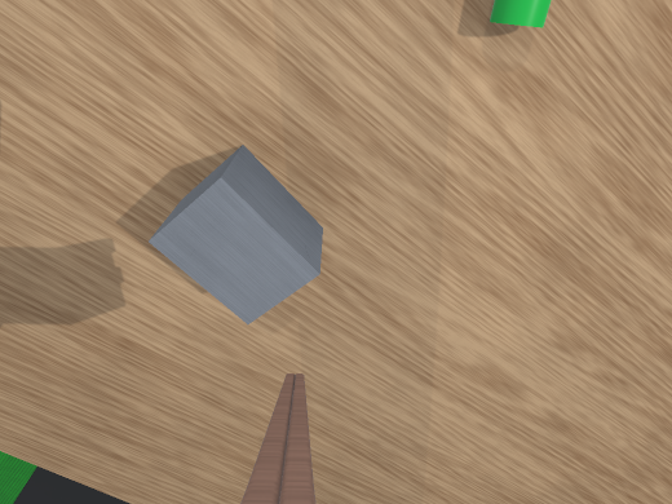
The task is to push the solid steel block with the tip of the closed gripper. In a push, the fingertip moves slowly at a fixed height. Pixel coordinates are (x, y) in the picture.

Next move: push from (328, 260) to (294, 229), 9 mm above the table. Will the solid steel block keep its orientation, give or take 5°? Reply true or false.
false
